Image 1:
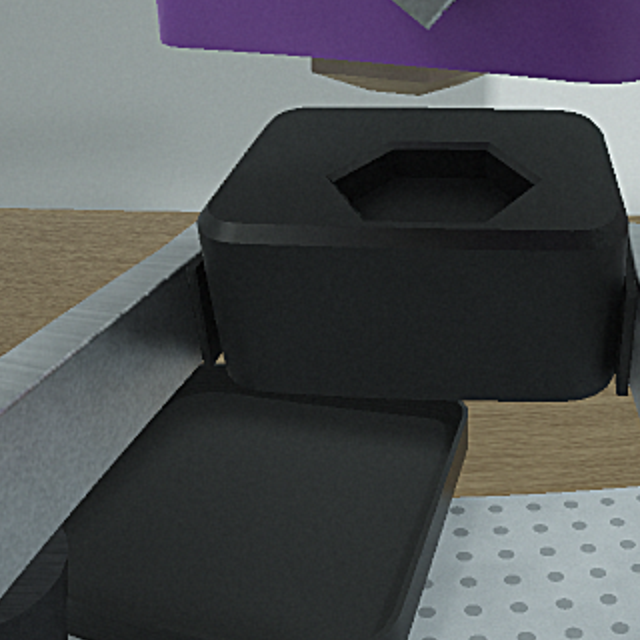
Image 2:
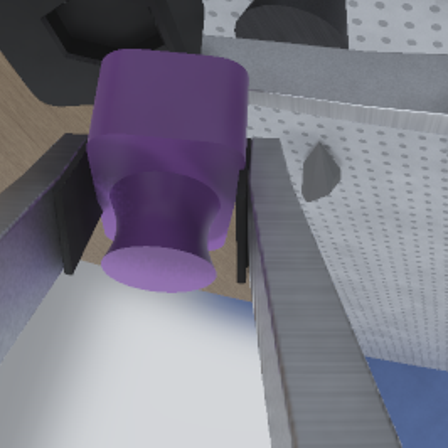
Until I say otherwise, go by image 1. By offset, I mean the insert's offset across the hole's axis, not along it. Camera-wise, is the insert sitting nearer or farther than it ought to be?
nearer

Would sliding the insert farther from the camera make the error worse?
No

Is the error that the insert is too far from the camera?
No

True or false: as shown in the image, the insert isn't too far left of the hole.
False

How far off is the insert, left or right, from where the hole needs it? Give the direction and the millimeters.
2.5 mm left
